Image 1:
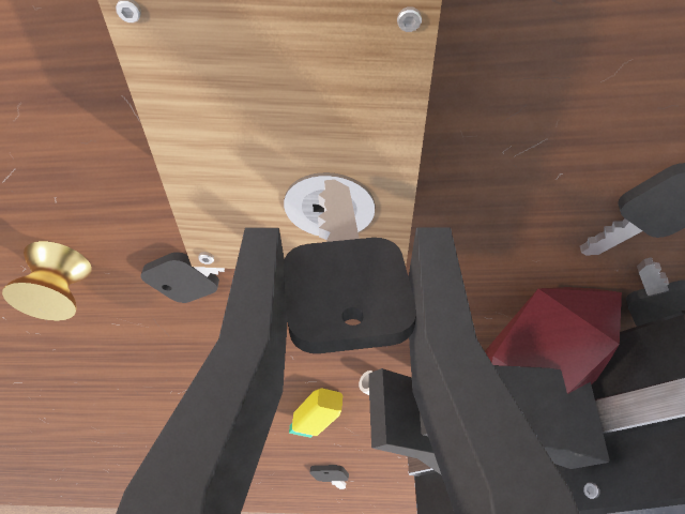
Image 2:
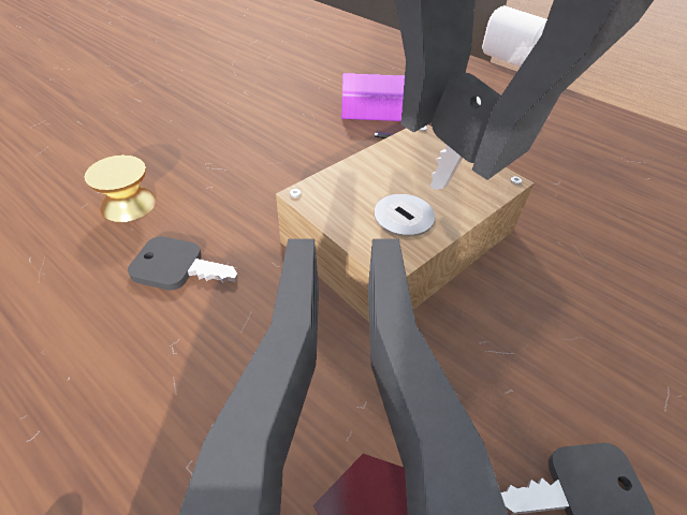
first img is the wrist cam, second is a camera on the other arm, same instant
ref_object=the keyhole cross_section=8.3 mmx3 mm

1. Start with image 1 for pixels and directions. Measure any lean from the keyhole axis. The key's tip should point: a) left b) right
b

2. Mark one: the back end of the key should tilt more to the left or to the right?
left

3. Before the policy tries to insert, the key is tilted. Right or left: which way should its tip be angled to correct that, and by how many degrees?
Right, 10 degrees

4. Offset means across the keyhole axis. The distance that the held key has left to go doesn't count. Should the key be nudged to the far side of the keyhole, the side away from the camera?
Yes

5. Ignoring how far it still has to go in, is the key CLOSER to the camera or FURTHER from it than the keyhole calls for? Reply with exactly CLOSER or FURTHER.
CLOSER

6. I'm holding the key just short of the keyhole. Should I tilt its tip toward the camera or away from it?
Toward the camera.
